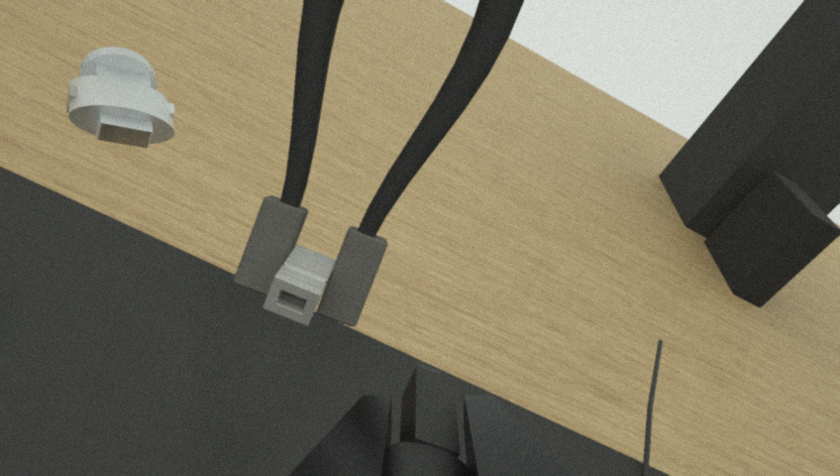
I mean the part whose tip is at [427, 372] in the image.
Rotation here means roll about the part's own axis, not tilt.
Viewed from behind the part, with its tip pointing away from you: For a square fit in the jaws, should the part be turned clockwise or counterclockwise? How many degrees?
23 deg counterclockwise
